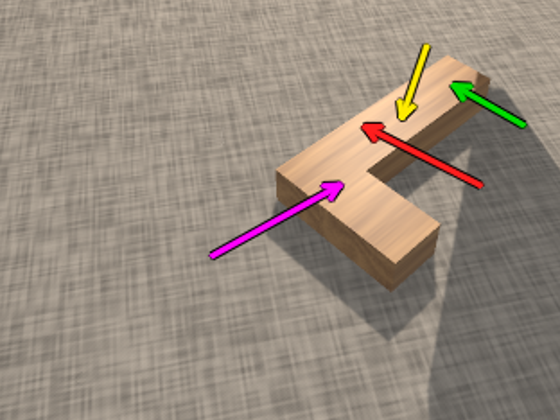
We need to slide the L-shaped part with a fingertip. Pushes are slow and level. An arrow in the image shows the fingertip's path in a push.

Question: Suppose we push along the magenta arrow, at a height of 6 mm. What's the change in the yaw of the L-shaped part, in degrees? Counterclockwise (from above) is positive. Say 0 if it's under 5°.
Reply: 0
